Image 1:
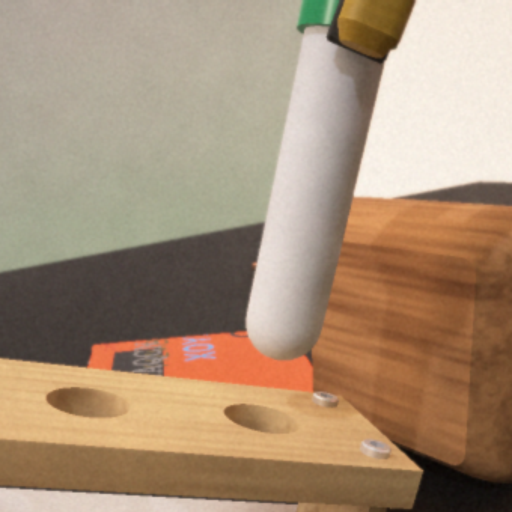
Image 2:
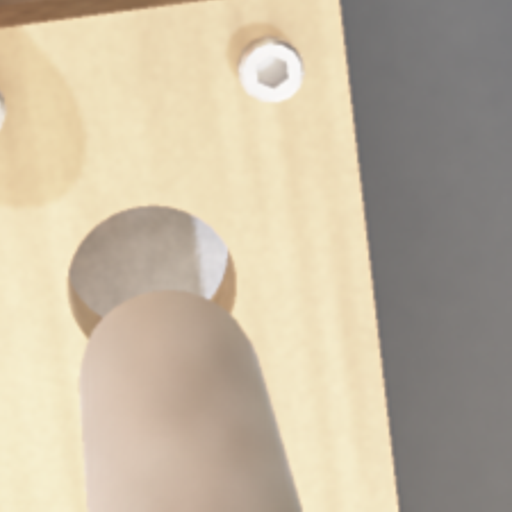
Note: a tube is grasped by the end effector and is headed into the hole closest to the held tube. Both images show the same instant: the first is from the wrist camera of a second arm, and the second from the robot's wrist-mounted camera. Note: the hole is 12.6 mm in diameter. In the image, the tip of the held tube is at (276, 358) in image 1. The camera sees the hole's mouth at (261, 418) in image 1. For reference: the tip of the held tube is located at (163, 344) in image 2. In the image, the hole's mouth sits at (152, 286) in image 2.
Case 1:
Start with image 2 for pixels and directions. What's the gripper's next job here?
It's lined up and straight, so push it straight in.
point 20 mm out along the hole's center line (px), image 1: (287, 298)
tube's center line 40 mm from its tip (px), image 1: (335, 90)
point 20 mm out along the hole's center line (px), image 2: (174, 415)
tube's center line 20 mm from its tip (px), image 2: (190, 496)
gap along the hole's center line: 10.3 mm
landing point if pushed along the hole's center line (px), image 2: (152, 283)
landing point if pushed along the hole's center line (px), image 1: (263, 418)
